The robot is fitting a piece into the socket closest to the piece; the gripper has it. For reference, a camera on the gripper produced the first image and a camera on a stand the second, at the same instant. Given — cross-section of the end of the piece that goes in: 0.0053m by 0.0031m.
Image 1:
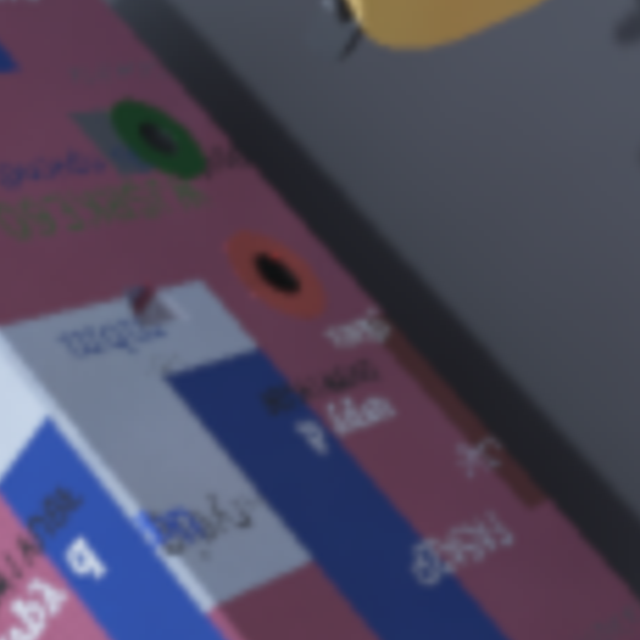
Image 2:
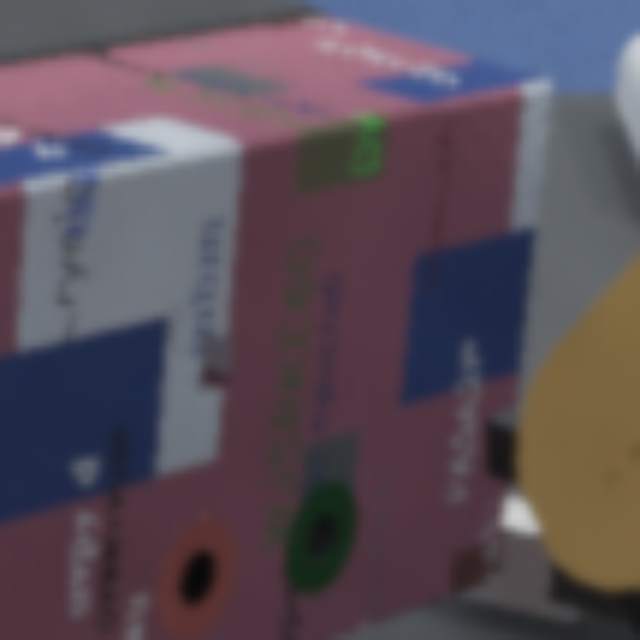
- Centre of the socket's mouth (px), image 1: (151, 304)
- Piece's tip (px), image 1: (324, 49)
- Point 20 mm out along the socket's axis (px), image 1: (294, 113)
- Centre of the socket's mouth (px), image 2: (215, 365)
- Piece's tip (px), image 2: (495, 436)
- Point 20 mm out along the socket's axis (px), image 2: (425, 431)
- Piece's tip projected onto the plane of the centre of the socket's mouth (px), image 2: (222, 352)
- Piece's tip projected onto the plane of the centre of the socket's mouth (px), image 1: (137, 299)

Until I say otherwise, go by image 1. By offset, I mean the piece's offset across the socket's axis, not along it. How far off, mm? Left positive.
1.1 mm

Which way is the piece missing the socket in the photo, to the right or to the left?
It's missing it to the left.

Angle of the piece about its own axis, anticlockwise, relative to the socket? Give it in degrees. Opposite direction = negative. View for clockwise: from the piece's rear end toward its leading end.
19

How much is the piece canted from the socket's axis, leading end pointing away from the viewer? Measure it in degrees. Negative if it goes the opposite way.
-7

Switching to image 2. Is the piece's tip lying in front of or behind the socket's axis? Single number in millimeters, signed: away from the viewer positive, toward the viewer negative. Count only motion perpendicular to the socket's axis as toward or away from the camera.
0.4
